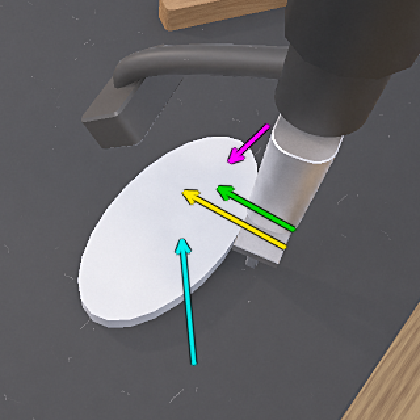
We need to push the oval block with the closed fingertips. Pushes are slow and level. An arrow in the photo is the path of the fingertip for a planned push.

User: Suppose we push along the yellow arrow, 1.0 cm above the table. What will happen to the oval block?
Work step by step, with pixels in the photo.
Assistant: The push goes from [284, 247] to [185, 192].
In the photo, it goes mostly left.
The center of mass is at [172, 223].
The push's line passes above the center of mass.
Pushing left, above the center of mass, turns it counterclockwise.
Answer: It slides, and turns counterclockwise by about 25° (seen from above).
